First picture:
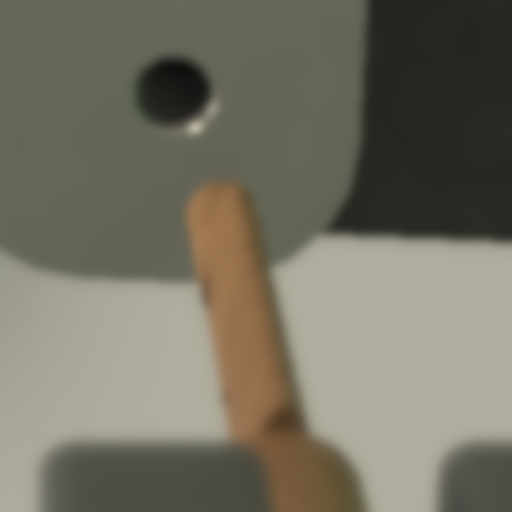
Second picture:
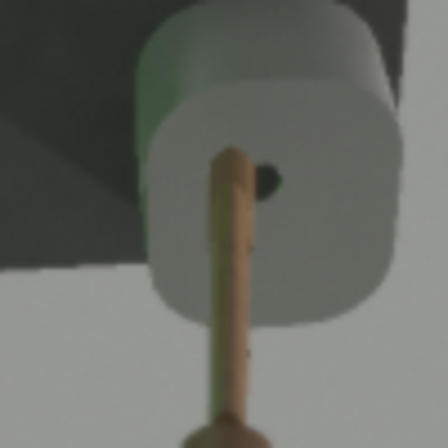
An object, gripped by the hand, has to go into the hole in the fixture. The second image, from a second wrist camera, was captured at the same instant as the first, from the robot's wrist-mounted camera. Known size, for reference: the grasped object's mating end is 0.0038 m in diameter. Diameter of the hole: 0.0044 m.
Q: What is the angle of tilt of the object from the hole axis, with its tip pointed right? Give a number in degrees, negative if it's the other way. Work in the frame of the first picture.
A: -6
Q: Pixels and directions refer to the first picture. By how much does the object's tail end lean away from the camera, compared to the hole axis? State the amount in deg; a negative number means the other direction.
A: -1
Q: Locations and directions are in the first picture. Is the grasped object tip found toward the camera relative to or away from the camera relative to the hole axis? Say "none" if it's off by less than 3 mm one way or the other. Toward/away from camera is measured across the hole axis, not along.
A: Away
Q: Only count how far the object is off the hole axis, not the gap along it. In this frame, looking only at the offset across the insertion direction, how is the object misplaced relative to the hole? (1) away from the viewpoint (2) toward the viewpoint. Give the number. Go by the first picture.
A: 1
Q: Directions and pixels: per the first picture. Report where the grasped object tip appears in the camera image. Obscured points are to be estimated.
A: x=219, y=201
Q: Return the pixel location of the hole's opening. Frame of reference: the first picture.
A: x=174, y=95
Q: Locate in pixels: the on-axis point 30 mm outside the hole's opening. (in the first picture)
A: x=140, y=307
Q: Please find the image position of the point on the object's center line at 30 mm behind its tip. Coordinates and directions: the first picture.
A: x=267, y=429
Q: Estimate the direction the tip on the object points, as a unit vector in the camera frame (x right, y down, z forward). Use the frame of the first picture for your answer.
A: [0.00, -0.37, 0.93]
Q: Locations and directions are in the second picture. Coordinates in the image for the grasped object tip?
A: x=231, y=155
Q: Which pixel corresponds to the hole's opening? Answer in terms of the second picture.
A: x=257, y=182
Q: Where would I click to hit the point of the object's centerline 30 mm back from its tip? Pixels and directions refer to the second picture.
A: x=227, y=383
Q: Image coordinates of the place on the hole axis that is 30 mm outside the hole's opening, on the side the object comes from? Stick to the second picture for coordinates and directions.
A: x=299, y=402
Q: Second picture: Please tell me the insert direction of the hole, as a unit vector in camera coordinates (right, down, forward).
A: [-0.10, -0.70, 0.71]
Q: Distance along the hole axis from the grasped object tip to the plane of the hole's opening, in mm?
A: 2.6 mm
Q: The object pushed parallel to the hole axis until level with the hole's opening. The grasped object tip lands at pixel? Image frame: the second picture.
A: x=228, y=138
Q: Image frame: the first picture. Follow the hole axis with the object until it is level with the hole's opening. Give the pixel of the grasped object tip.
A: x=221, y=185
